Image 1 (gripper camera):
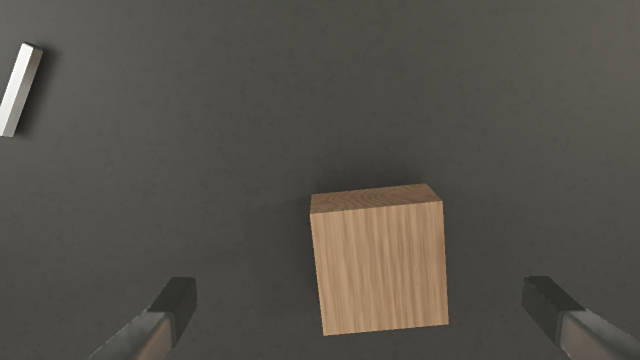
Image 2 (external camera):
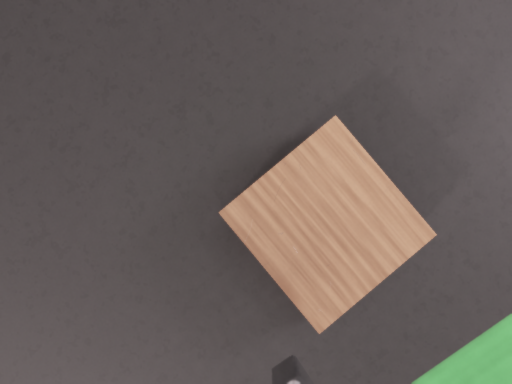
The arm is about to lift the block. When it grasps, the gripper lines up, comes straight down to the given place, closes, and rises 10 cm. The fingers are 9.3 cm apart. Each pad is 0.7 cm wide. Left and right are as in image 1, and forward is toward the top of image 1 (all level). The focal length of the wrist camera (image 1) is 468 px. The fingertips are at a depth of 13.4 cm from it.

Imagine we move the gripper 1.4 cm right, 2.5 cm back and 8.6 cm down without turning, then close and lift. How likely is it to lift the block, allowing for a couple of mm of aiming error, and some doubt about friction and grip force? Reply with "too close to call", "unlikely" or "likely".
likely

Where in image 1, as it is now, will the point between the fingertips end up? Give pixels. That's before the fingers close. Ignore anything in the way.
[375, 258]

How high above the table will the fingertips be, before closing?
1.3 cm

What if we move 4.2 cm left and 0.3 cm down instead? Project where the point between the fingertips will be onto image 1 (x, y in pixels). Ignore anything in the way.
[214, 286]

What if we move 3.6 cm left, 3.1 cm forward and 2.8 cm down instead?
[246, 166]
